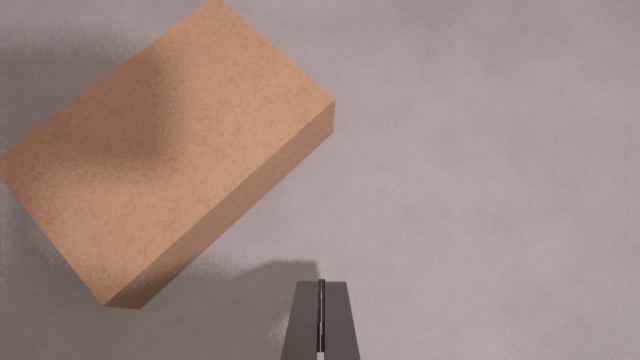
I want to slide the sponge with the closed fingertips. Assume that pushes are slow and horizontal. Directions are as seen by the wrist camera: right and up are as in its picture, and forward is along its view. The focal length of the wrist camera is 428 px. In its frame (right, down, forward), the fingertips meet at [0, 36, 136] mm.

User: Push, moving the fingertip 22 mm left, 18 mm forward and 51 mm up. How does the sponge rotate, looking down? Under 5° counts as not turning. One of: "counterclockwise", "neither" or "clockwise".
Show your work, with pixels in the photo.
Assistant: The push goes from [321, 292] to [261, 138].
In the photo, it goes mostly up.
The center of mass is at [179, 146]. Projected to the push's height, it's at [176, 142].
The push's line passes right of the center of mass.
Pushing up, right of the center of mass, turns it counterclockwise.
Answer: counterclockwise

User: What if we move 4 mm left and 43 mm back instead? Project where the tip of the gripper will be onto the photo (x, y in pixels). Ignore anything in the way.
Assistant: [301, 345]

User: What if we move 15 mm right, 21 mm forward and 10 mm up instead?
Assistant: [361, 251]

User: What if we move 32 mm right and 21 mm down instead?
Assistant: [422, 358]

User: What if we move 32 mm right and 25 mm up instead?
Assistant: [421, 214]

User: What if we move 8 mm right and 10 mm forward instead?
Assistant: [344, 285]

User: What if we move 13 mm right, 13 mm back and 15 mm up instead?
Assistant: [365, 251]
